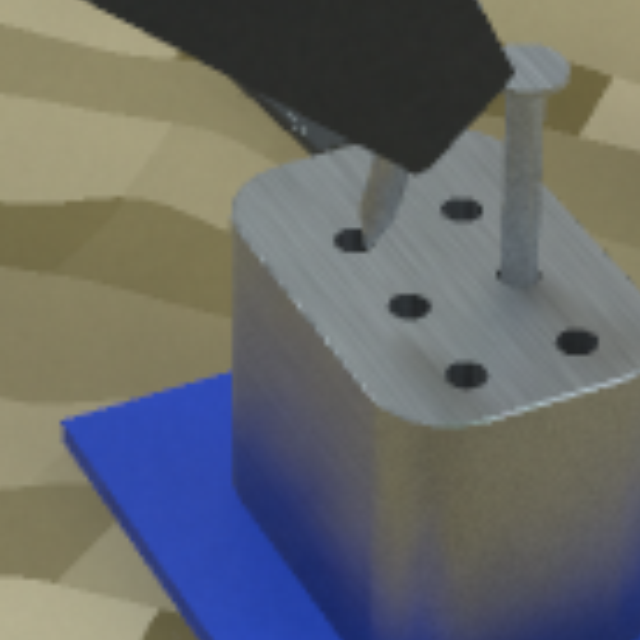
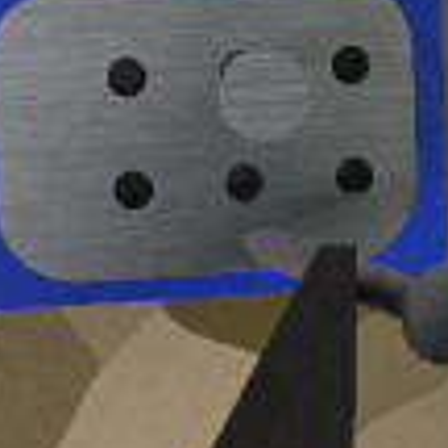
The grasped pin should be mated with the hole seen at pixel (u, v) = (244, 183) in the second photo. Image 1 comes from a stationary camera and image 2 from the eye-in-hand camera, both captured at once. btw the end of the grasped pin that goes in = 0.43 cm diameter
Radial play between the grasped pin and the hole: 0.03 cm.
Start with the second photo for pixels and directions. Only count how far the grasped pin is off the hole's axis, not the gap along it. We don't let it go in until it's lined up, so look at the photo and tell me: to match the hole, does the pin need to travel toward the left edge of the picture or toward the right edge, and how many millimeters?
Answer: Toward the right edge, 1.0 mm
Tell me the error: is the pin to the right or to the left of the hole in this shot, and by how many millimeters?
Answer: To the left, 1.0 millimeters
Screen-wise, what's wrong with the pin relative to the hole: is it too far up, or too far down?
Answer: It's too far down on the screen.
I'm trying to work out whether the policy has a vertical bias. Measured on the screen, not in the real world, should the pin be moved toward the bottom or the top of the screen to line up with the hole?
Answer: Top
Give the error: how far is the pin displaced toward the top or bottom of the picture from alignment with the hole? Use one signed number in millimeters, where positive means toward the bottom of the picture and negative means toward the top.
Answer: +4.8 mm
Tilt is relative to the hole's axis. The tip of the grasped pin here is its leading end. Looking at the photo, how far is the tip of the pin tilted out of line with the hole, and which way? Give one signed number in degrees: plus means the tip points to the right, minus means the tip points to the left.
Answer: -21°
